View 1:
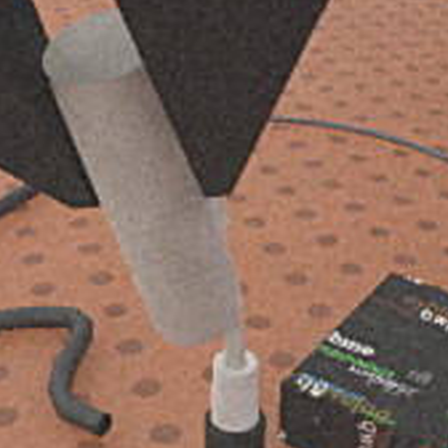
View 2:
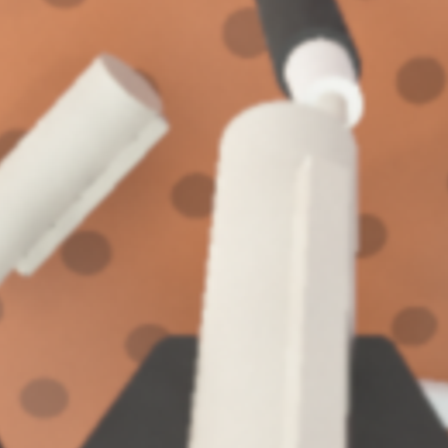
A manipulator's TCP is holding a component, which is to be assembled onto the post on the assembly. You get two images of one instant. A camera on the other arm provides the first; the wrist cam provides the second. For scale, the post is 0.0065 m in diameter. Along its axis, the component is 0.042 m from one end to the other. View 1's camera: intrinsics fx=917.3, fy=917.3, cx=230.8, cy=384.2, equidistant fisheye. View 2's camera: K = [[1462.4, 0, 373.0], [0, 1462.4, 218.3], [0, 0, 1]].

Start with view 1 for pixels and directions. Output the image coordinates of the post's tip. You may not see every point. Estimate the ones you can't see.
[235, 323]

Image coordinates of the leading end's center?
[197, 308]

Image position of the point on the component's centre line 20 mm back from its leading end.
[159, 202]

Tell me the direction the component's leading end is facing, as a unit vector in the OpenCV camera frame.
[0.19, 0.53, 0.83]

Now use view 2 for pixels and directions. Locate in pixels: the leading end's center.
[289, 149]

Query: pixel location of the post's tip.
[340, 132]

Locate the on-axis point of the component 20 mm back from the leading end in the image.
[279, 325]

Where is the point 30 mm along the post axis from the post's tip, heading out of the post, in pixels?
[395, 294]

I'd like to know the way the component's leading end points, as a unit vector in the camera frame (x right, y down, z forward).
[0.00, -0.72, 0.69]

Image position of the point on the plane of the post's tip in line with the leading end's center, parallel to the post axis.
[286, 140]

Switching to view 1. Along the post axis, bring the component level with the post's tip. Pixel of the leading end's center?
[198, 322]

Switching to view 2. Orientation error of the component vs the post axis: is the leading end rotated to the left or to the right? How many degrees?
13° right

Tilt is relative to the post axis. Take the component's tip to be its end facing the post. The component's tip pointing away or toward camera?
toward

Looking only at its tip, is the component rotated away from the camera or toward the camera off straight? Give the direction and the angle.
Toward the camera, 18°

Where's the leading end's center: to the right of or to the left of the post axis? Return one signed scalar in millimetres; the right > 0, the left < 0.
-4.8

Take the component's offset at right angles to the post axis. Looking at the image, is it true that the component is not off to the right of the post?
Yes
